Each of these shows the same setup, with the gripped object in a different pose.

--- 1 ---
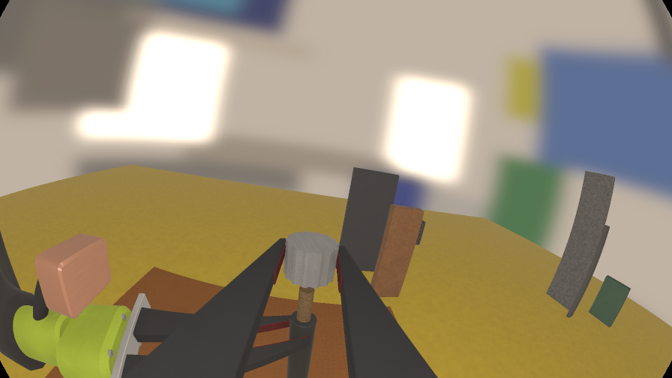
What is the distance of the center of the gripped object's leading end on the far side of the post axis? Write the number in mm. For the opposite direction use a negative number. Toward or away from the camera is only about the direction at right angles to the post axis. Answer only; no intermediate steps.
0.0

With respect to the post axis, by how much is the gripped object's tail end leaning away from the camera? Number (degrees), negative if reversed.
0

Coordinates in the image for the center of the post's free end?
[307, 288]

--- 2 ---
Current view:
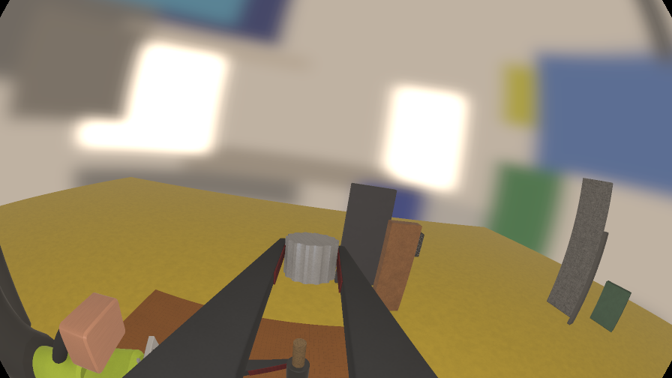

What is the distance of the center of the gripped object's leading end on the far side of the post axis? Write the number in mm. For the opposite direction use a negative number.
-0.9

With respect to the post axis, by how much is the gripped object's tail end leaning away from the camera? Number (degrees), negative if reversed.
+7

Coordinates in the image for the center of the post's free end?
[300, 342]

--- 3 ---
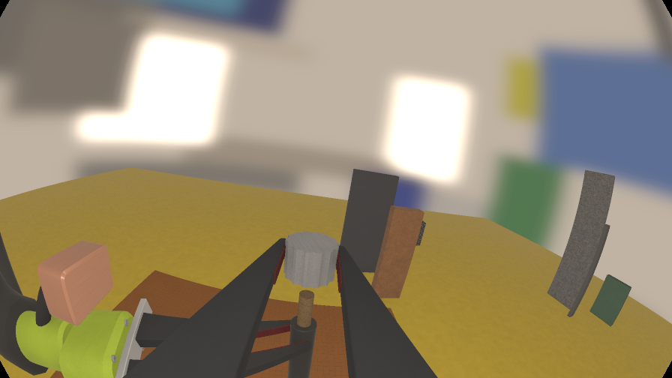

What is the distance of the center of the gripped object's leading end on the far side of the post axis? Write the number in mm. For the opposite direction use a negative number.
-0.1

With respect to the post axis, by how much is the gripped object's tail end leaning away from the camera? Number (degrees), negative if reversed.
0

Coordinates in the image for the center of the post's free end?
[306, 294]
